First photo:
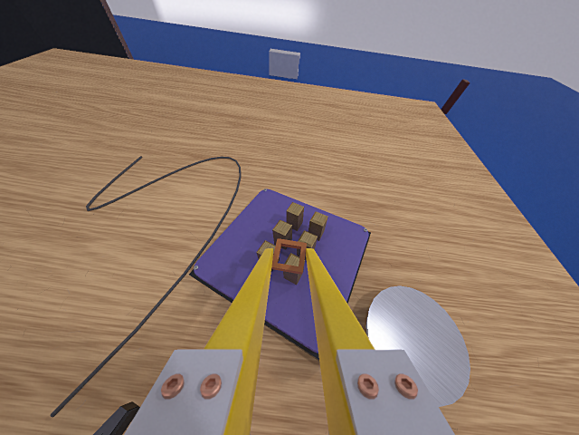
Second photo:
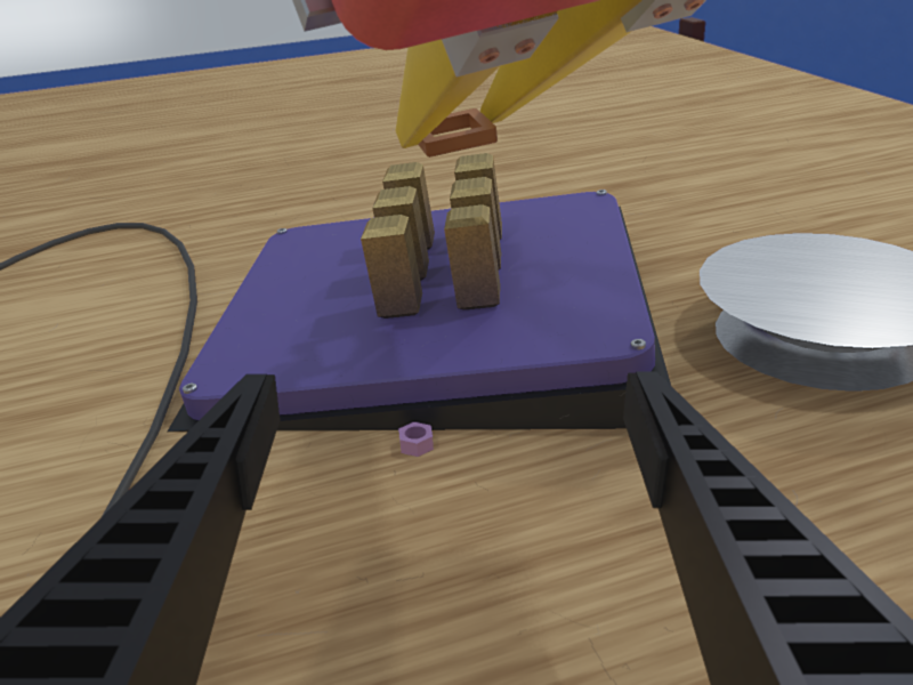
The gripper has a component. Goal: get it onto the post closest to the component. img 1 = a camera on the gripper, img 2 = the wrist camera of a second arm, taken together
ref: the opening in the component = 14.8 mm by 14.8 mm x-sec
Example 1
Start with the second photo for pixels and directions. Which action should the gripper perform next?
Swing the component's tail end 3° further from the camera, pivoting on its leading end. Twist it 19° clockwise, as seen from its tail end. Shift the component 1 mm to the right and 9 mm further from the camera. Then slide it straight on.
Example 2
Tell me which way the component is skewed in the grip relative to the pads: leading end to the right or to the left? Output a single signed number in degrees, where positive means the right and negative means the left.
0
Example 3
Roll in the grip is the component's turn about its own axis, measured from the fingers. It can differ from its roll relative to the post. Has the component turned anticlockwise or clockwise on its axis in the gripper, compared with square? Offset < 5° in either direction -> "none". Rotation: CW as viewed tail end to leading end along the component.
Clockwise
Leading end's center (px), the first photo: (289, 257)
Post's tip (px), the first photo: (294, 262)
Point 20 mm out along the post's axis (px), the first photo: (294, 251)
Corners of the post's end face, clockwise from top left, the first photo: (291, 254), (302, 259), (296, 270), (285, 264)
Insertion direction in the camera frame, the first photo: [0.00, 0.61, 0.79]
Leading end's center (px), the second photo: (453, 139)
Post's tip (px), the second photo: (466, 212)
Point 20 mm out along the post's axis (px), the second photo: (457, 152)
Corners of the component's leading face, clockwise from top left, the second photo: (410, 136), (477, 121), (498, 142), (427, 158)
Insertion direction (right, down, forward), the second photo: [0.15, 0.86, 0.49]
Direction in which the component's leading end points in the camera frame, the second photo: [0.13, 0.84, 0.53]
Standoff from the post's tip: 27 mm
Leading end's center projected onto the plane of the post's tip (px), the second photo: (466, 222)
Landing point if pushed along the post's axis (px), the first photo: (289, 271)
